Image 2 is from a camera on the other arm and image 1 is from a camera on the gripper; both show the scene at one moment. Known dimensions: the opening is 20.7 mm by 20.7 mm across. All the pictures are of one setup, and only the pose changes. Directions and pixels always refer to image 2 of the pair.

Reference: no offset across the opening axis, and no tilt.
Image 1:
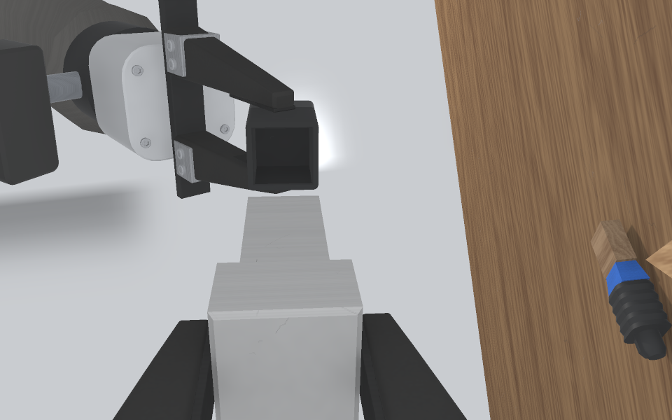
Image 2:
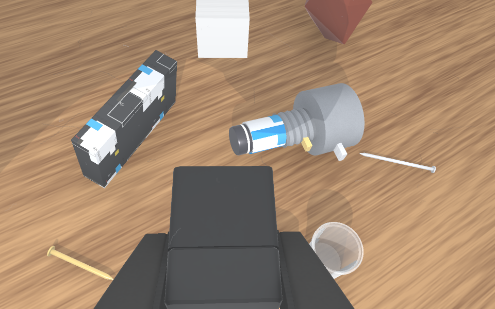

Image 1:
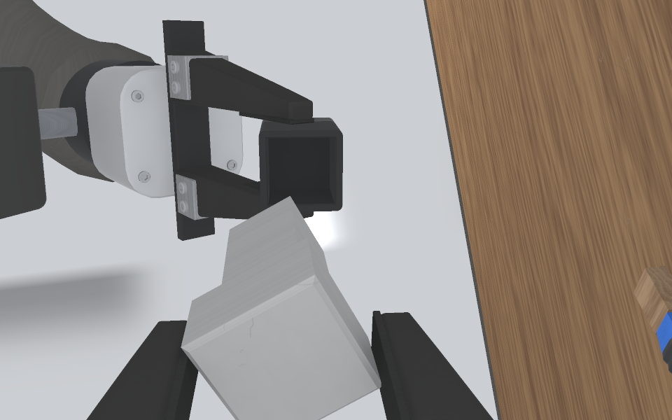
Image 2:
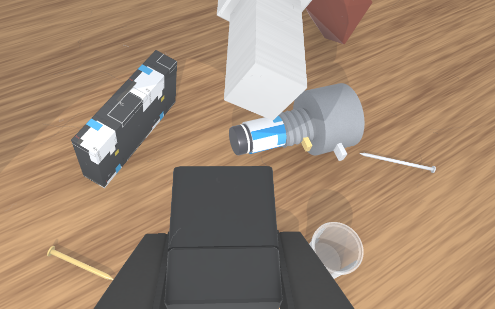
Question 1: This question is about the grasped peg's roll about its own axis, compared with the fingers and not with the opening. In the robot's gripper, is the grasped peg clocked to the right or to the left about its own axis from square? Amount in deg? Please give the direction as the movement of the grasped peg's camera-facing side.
29° right

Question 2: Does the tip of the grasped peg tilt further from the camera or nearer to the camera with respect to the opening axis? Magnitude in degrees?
2° nearer

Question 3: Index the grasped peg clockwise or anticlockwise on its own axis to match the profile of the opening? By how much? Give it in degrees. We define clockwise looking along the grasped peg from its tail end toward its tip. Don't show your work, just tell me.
29° clockwise

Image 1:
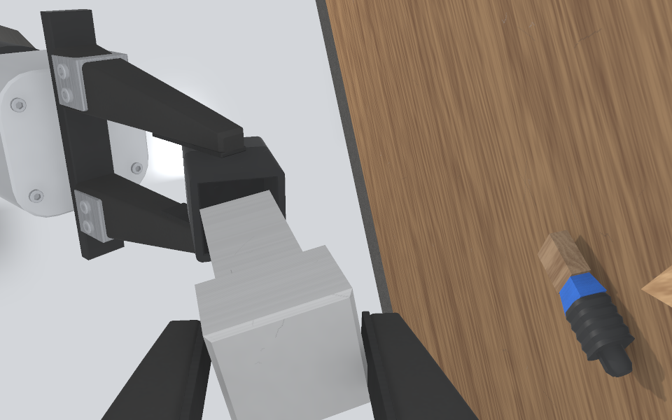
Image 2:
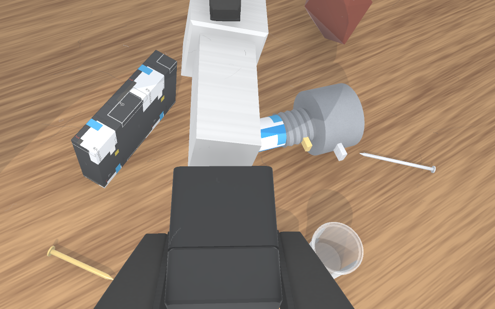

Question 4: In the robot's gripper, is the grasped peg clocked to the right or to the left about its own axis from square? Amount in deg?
11° right

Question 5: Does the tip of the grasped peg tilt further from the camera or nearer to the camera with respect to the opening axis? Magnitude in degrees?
0°

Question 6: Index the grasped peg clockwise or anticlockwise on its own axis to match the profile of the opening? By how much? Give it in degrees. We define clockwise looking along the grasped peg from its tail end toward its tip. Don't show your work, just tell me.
11° clockwise

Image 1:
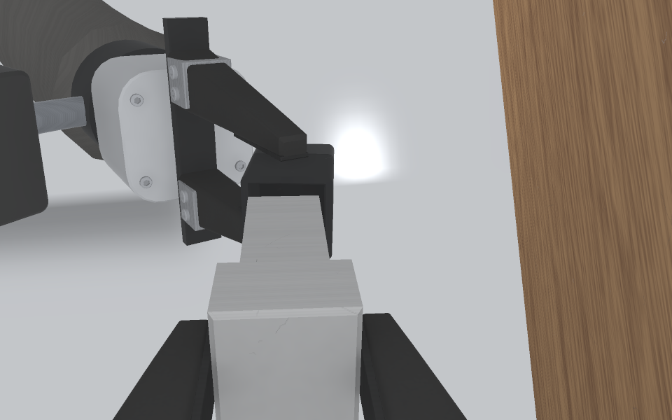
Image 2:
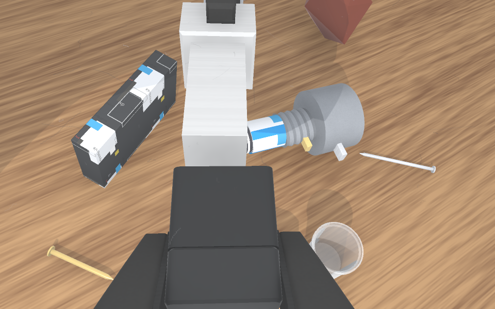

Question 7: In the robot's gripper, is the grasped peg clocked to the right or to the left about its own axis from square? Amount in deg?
0°

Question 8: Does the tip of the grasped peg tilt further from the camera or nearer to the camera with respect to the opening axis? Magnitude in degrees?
5° nearer

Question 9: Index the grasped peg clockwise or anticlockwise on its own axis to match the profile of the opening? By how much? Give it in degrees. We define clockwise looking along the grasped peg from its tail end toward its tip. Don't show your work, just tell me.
0°

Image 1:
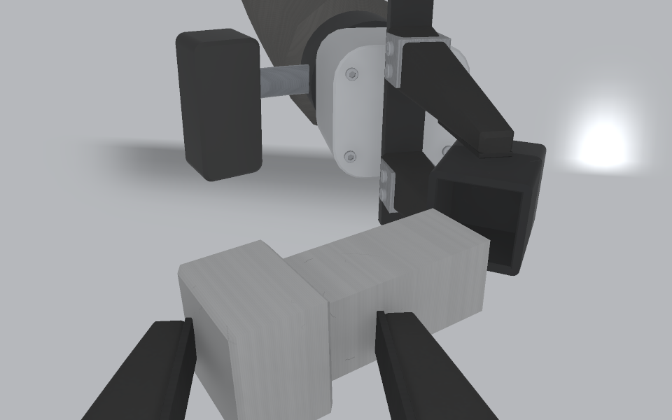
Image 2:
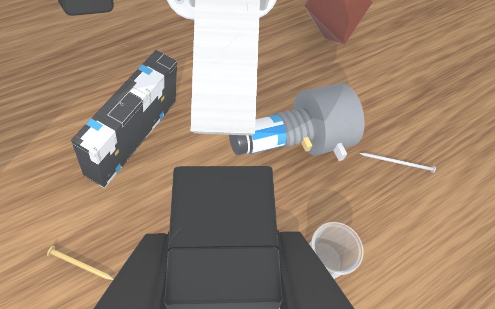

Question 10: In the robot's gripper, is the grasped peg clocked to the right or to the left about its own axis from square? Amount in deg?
5° right

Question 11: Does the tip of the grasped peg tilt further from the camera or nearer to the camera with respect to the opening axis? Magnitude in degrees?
34° further

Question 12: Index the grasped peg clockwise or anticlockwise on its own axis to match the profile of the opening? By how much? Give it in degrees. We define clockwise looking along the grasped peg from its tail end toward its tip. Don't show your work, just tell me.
0°
